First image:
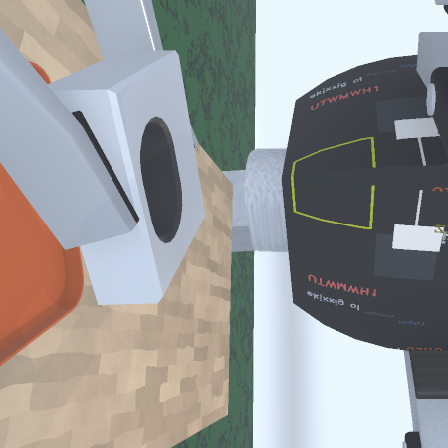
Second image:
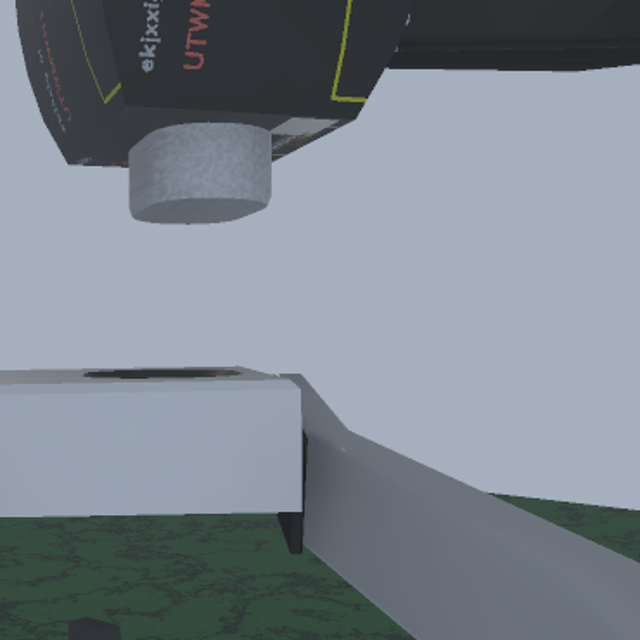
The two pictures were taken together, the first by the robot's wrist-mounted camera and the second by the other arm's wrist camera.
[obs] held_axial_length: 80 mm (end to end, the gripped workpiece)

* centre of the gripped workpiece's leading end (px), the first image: (254,201)
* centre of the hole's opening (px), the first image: (163,181)
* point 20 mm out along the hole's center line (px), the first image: (242,179)
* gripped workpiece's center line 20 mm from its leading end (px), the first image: (334,202)
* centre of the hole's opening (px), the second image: (161,373)
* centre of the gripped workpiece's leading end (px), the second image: (197,212)
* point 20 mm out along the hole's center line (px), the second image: (159,235)
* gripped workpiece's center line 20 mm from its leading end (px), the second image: (197,74)
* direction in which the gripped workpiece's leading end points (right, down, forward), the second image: [0.00, 1.00, 0.05]
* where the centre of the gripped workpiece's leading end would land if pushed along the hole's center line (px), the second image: (199,371)
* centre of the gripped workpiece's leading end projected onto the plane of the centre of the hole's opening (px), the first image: (158,203)
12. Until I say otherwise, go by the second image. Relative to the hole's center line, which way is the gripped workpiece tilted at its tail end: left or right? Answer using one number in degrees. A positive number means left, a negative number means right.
-1
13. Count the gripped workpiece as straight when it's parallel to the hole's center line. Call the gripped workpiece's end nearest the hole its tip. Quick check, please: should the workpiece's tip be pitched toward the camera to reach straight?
No
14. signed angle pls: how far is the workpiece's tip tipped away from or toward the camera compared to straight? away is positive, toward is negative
-2°
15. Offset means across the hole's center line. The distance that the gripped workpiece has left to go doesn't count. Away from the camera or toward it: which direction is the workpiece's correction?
Toward the camera.
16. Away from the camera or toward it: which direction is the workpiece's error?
Away from the camera.
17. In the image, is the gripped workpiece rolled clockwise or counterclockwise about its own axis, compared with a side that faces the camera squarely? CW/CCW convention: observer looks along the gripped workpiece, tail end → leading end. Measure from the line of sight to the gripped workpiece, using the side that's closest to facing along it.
counterclockwise
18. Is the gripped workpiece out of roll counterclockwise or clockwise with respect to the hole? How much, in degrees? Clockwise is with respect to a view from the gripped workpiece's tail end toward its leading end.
counterclockwise, 13°
